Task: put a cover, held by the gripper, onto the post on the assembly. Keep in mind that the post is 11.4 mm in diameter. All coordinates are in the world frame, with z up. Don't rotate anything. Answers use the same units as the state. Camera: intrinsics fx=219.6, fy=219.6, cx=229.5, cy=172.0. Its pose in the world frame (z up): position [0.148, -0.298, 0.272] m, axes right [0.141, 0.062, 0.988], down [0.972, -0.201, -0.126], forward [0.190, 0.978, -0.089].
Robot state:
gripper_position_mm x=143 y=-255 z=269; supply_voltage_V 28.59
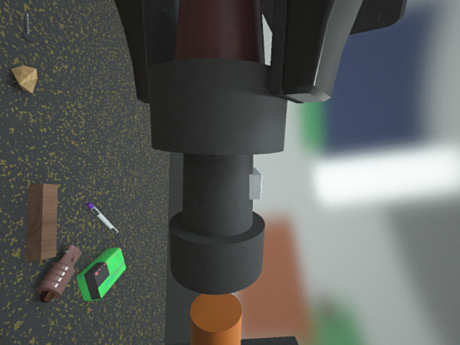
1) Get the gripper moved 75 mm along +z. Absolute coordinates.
x=143 y=-255 z=344

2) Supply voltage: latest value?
28.59 V
